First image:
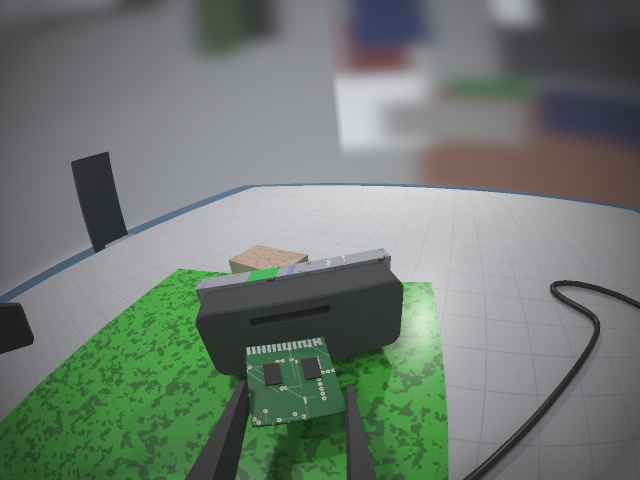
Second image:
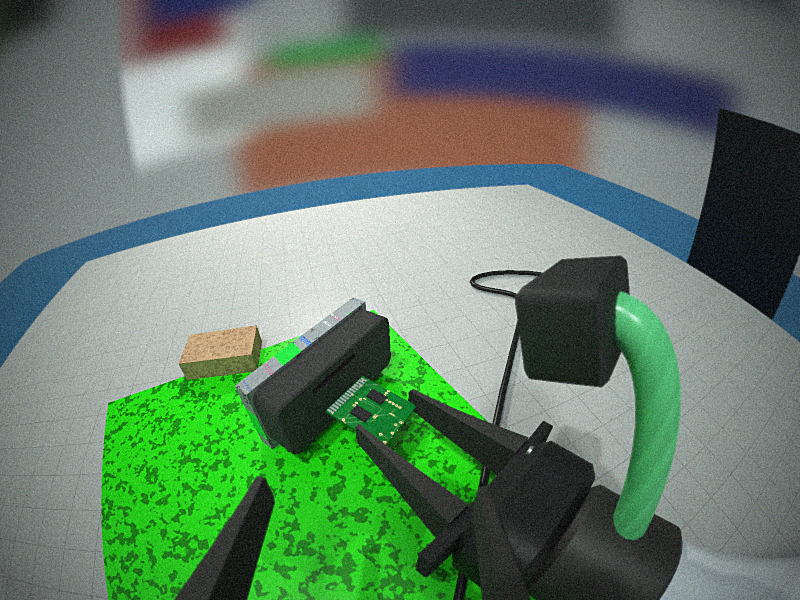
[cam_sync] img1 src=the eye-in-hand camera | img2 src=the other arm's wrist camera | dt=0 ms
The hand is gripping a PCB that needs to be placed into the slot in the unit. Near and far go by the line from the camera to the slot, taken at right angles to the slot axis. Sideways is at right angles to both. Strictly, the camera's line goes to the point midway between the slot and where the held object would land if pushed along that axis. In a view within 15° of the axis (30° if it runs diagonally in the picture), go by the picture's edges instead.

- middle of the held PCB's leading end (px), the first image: (284, 343)
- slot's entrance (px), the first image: (290, 316)
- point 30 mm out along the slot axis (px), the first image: (299, 370)
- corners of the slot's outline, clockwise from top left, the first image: (249, 319), (329, 305), (330, 312), (251, 326)
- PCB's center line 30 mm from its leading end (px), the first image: (298, 410)
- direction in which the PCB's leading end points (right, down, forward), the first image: [-0.23, -0.49, 0.84]
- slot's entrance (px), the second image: (335, 373)
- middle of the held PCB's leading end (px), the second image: (344, 393)
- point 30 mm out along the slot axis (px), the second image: (382, 396)
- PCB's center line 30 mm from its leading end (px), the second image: (394, 422)
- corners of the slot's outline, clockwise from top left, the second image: (312, 390), (354, 352), (355, 358), (314, 395)
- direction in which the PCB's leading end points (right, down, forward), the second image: [-0.85, -0.39, 0.36]
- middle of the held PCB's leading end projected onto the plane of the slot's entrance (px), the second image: (331, 386)
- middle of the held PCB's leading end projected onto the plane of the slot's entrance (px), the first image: (283, 329)
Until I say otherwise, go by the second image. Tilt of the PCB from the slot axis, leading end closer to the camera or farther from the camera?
closer
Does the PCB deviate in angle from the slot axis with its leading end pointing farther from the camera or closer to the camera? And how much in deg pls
closer, 9°
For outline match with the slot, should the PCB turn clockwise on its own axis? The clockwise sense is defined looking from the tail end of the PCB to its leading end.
no
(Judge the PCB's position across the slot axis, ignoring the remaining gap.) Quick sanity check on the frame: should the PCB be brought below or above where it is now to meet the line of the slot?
Above
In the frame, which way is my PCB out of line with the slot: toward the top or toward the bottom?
bottom
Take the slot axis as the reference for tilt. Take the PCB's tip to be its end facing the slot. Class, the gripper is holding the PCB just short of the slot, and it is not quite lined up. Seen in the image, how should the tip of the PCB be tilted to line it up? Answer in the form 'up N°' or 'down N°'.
down 4°
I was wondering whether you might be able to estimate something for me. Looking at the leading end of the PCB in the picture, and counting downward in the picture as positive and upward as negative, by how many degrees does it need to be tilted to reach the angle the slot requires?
+4°
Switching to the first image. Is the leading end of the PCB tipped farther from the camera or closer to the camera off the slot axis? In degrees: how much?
closer, 9°
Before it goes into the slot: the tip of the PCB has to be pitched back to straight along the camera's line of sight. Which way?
Away from the lens
